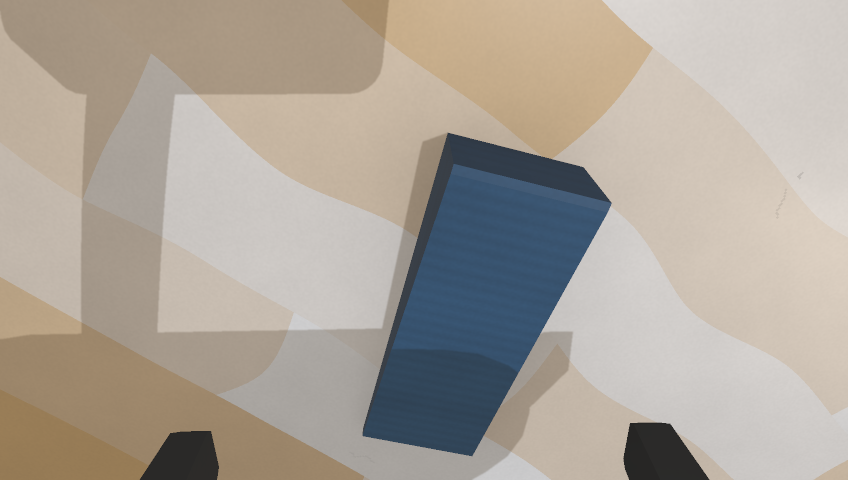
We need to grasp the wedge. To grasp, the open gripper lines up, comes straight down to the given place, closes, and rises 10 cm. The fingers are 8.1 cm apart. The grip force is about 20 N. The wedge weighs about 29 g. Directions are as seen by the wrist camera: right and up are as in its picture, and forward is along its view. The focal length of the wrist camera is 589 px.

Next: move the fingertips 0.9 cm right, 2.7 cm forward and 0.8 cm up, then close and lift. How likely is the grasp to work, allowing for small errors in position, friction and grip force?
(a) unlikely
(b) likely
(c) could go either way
c
